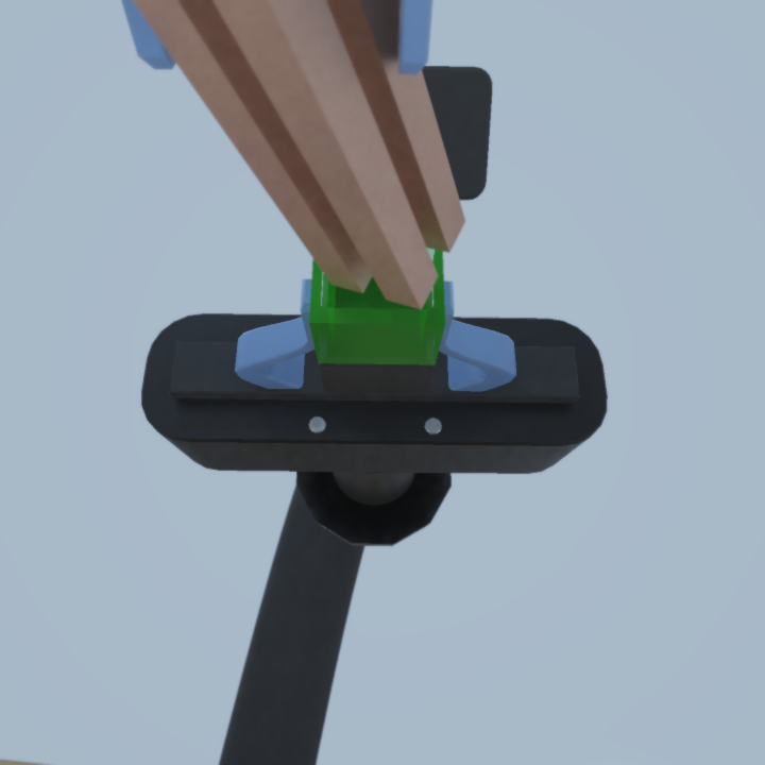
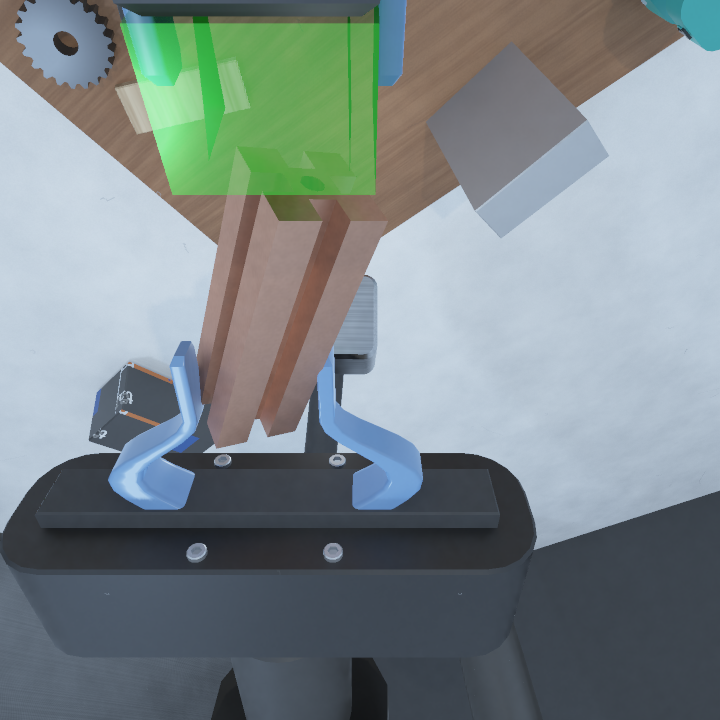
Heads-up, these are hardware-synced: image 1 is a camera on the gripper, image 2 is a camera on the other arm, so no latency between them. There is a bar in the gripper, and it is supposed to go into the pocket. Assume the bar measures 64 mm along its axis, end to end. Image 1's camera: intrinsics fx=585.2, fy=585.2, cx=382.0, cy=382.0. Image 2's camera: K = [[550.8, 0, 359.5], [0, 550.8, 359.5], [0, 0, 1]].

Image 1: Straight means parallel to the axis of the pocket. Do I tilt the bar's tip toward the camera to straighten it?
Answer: No.

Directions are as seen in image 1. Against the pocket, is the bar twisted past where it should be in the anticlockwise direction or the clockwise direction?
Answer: clockwise

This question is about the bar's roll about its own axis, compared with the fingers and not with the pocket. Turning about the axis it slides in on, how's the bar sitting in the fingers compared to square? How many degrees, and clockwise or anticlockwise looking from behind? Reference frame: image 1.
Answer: 27 degrees clockwise

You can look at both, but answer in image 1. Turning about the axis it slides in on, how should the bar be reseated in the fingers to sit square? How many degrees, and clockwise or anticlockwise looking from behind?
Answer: 27 degrees anticlockwise

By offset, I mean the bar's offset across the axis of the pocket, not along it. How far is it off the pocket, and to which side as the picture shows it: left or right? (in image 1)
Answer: 4 mm to the right

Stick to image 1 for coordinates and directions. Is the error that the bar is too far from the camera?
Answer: No

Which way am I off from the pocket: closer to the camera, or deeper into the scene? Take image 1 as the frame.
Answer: Closer to the camera.
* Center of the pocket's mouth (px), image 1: [378, 264]
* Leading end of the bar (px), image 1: [397, 253]
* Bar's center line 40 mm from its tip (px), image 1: [311, 75]
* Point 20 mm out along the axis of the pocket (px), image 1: [379, 203]
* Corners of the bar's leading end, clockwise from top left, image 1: [376, 203], [465, 221], [421, 309], [331, 284]
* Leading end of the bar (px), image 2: [312, 183]
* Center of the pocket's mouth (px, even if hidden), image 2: [282, 141]
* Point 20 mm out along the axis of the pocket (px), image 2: [295, 246]
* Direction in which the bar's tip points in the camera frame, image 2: [0.33, -0.64, -0.69]
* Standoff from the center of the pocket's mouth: 9 mm
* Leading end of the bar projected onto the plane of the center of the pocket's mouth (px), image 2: [308, 130]
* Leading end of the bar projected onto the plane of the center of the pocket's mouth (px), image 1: [395, 278]
